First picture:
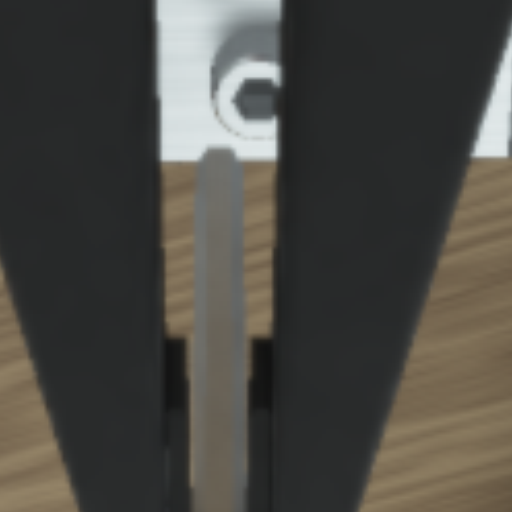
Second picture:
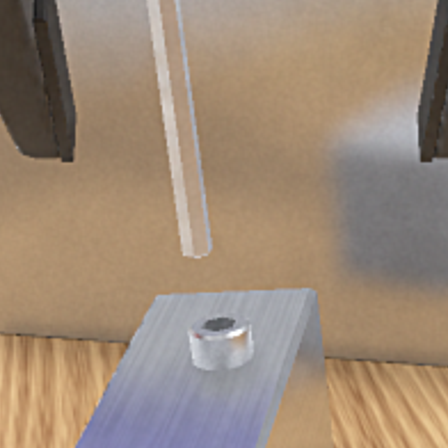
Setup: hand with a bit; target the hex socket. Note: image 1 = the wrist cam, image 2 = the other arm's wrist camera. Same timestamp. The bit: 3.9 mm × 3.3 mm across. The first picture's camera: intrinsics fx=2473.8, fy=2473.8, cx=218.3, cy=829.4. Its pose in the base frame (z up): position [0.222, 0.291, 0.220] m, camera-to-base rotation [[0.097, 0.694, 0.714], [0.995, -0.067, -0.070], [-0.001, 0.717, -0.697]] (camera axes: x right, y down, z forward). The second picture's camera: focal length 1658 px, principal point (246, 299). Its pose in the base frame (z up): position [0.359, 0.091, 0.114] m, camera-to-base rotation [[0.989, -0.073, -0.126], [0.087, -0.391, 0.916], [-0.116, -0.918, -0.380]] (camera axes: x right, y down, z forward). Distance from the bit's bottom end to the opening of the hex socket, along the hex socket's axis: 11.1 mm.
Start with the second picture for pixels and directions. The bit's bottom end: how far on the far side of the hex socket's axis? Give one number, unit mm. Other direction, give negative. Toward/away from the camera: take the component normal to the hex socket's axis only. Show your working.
The second picture: tip at (197, 253), hex socket at (218, 324)
The first picture: tip at (219, 164), hex socket at (258, 100)
Let g be the gap along the axis, d the offset away from the second picture's camera, and s the offset to the right in the second picture
s ≈ -1.4 mm
In the second picture it looks 9.1 mm out along the axis: 0.92 g + 0.39 d = 9.1
In the first picture it looks -3.3 mm across the axis (right is positive): 0.97 d + 0.23 s = -3.3
Solving: g = 11.2 mm, d = -3.1 mm
So: -3.1

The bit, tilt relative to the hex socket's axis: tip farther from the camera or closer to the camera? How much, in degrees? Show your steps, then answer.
Tip at (197, 253)
30 mm back along its center line: (165, 14)
If it were straight, that would be at (165, 14)
The difference has a component of 0.0 px farther from the camera
At about 1.86 px/mm, that's 0.0 / 1.86 = 0.0 mm
Its back end leans asin(0.0 / 30) = 0° that way
So: 0°

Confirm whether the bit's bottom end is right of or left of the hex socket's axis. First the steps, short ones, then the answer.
Tip at (197, 253), hex socket at (218, 324)
Gap along the axis ≈ 11.1 mm
Pushed straight in, it lands at (208, 335)
Its miss has a component of 11.2 px left
Scale that way ≈ 7.87 px/mm
Offset = 11.2 / 7.87 = 1.4 mm
So: Left

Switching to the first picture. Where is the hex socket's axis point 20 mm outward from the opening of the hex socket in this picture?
(261, 230)

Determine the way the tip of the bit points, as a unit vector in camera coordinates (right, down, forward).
[0.00, -0.72, 0.70]

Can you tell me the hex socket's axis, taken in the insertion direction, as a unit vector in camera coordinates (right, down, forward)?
[0.00, -0.72, 0.70]

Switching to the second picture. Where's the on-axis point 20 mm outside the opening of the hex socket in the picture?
(198, 176)

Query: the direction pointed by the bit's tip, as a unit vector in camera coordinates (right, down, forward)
[0.12, 0.92, 0.38]

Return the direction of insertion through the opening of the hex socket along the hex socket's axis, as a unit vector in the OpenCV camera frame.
[0.12, 0.92, 0.38]

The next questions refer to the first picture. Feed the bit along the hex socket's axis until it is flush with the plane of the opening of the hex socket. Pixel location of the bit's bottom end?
(219, 93)

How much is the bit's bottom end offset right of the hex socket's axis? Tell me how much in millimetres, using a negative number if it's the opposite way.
-3.3

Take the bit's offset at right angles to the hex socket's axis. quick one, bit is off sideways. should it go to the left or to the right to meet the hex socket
to the right

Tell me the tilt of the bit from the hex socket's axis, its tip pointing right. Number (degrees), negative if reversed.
0
